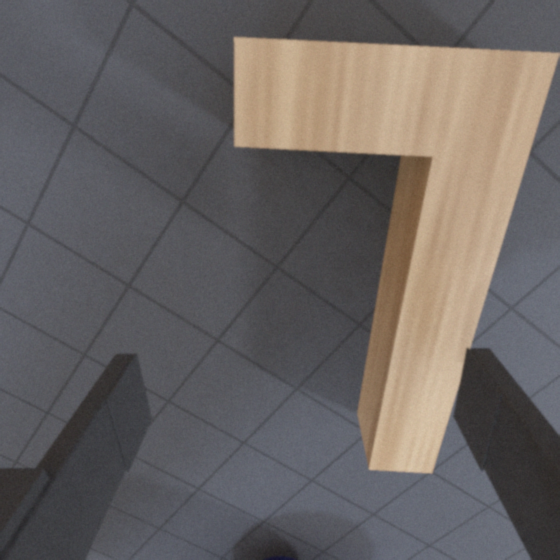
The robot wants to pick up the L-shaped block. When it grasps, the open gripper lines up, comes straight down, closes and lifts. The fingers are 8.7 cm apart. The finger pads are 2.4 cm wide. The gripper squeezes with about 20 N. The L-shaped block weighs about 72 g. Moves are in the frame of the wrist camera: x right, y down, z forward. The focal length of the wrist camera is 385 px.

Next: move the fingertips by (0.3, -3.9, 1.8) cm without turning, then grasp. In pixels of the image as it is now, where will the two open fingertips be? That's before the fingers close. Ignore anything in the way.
(171, 253) and (441, 245)

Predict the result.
A finger hits the L-shaped block on the way in.

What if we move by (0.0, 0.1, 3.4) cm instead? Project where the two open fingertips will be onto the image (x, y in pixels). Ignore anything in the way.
(177, 364) and (414, 361)

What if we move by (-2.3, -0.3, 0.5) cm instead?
(73, 371) and (370, 367)

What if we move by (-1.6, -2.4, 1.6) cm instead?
(113, 298) and (385, 292)

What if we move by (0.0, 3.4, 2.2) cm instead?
(167, 468) and (428, 467)
